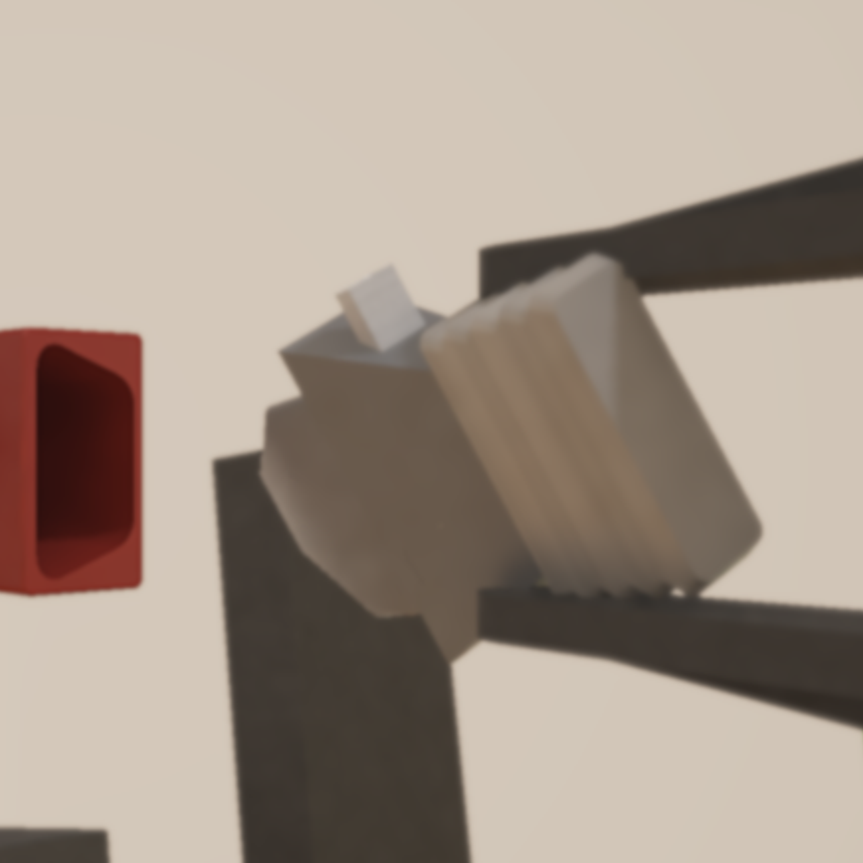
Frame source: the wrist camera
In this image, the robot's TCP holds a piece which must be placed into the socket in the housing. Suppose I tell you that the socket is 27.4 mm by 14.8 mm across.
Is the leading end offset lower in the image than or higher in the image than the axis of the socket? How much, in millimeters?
lower, 4 mm
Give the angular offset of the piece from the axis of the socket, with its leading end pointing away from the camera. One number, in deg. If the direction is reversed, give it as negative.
16
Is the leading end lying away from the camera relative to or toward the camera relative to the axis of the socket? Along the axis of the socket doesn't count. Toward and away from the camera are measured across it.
away
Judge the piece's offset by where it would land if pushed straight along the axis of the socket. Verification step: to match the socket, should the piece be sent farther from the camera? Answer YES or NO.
NO
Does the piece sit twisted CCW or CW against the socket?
It sits twisted 27° CCW.
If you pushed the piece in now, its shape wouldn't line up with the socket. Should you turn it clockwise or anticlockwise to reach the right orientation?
Turn it clockwise.
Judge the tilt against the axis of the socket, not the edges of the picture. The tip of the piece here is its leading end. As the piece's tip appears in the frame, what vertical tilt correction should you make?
Tip tilted up
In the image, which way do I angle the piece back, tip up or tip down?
Tip up
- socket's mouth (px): (86, 461)
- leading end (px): (298, 502)
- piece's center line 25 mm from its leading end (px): (436, 471)
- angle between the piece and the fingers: 18°
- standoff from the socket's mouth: 23 mm
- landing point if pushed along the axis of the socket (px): (159, 496)
